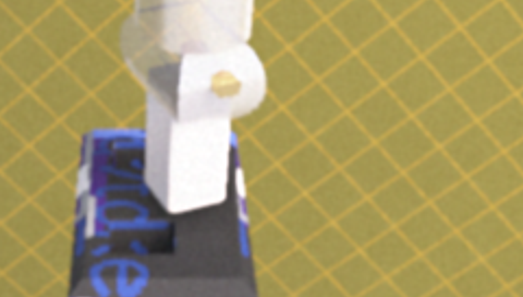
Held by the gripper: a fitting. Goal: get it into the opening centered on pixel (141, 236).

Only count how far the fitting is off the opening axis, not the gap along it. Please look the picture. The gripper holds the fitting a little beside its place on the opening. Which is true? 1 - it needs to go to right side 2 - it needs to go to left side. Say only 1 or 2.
2
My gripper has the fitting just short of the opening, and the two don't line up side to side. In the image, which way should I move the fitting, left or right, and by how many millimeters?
Left, 5.5 mm
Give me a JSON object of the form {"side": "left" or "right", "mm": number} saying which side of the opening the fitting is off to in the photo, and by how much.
{"side": "right", "mm": 5.5}
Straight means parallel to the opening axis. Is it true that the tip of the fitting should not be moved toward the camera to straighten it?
No
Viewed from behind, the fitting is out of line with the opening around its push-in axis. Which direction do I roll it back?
Clockwise
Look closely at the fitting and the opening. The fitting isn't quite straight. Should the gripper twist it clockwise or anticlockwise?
clockwise
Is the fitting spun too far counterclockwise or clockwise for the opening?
Counterclockwise
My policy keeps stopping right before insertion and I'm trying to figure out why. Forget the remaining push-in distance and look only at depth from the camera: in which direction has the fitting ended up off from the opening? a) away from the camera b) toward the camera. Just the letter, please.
a
